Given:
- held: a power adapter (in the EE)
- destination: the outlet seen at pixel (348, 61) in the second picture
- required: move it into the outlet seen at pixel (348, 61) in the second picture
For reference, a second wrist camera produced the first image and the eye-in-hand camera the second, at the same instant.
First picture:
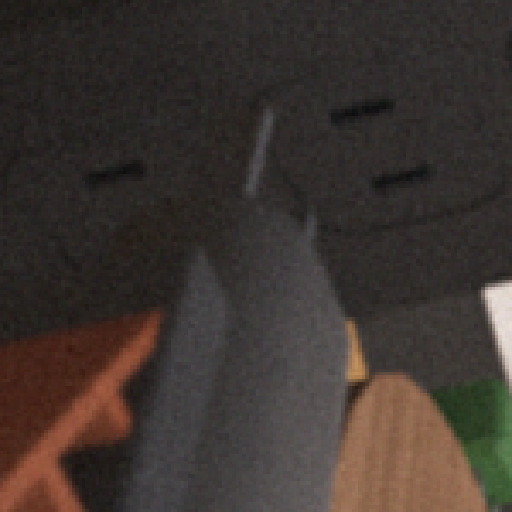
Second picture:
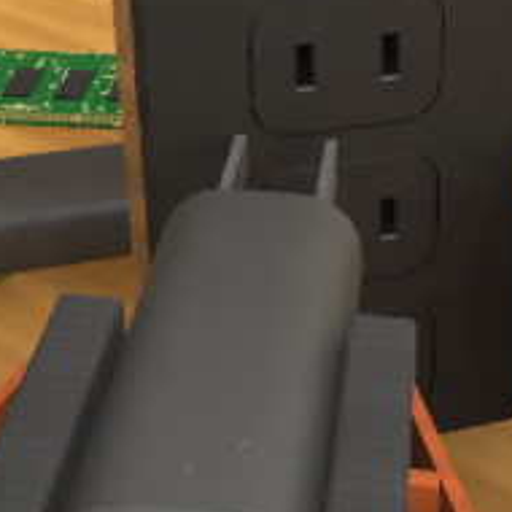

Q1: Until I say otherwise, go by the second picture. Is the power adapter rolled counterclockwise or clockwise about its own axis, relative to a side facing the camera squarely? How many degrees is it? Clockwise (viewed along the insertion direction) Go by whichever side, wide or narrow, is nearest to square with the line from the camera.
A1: 12 degrees counterclockwise

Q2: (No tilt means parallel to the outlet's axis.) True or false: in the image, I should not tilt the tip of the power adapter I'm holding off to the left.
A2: False

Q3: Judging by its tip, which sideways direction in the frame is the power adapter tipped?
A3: Right

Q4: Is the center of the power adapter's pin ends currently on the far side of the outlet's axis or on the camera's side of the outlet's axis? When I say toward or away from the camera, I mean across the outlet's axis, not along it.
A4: Far side

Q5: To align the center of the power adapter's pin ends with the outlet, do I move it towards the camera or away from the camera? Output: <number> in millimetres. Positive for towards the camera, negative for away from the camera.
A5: 6
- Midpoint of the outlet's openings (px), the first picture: (379, 147)
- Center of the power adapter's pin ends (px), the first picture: (263, 168)
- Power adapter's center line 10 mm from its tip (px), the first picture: (247, 235)
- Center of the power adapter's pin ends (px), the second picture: (287, 154)
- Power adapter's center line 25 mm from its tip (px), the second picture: (255, 287)
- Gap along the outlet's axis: 7 mm
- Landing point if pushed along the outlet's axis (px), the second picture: (278, 125)
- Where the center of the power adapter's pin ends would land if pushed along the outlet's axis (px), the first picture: (264, 111)
